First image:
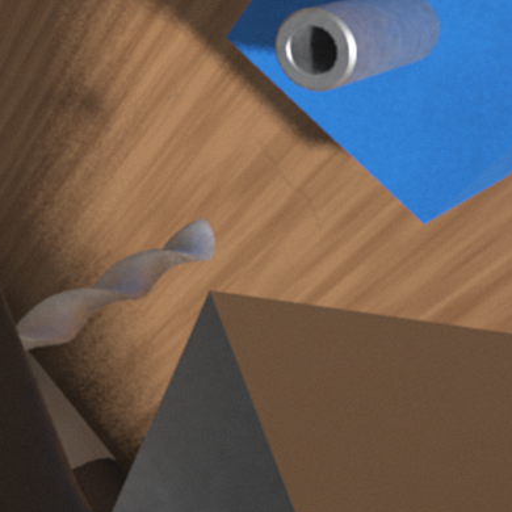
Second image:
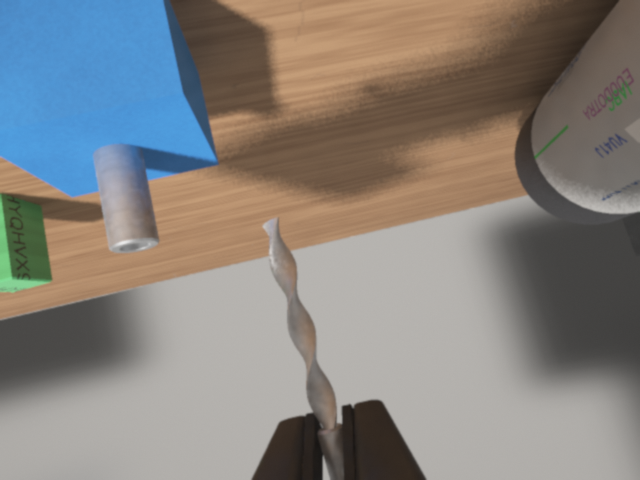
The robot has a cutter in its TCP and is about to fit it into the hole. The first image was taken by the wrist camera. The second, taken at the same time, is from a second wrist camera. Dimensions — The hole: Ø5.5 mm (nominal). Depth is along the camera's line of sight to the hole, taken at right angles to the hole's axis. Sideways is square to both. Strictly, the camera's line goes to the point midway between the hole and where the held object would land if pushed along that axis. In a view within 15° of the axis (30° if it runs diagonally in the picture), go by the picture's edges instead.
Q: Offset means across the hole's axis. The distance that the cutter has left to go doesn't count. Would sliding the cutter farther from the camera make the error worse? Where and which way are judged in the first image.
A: Yes

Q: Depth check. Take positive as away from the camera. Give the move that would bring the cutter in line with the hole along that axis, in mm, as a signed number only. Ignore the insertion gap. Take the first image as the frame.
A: -22

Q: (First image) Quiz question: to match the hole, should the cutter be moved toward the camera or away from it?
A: Toward it

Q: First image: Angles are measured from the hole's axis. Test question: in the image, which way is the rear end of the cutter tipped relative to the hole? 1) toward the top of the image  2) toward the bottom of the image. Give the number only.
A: 2

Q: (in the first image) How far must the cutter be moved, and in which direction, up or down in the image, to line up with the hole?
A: 16 mm up
